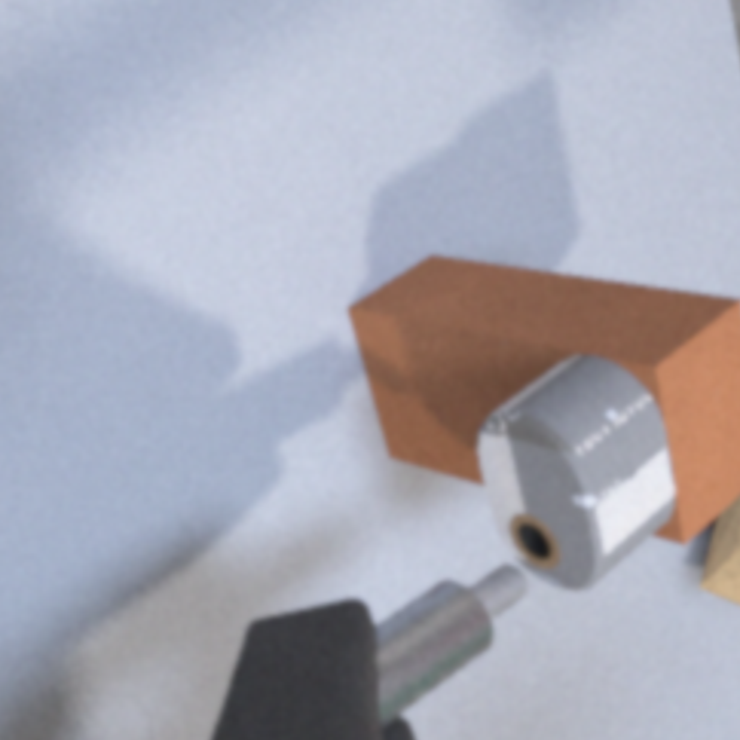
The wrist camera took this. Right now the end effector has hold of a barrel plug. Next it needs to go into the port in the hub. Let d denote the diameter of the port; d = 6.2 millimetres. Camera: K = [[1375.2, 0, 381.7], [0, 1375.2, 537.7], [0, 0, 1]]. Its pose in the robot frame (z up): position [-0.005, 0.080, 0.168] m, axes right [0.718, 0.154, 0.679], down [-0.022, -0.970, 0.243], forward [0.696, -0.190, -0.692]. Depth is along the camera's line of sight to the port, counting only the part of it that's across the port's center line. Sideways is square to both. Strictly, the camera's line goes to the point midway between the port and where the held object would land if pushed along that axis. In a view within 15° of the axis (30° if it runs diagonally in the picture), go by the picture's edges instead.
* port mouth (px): (534, 541)
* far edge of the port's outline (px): (524, 549)
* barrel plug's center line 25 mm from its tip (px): (388, 668)
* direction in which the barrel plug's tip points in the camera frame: [0.71, -0.45, 0.54]
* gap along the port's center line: 5.4 mm
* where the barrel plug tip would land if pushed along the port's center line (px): (541, 557)
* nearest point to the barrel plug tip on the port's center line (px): (509, 562)

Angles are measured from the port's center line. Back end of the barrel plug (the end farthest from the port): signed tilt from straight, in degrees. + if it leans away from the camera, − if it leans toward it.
-4°

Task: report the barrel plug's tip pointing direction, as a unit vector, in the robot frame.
[0.90, 0.44, 0.00]

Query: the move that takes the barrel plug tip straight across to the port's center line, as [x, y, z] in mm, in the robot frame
[-1.3, 2.1, -0.7]

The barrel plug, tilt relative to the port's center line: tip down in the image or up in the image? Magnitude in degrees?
down, 4°

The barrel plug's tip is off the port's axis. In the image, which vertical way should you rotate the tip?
Up

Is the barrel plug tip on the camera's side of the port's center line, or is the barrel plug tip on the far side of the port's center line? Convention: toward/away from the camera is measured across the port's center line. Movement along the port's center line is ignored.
far side

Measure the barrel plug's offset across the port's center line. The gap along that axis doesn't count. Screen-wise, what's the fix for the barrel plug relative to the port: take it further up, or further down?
Take it further up on the screen.
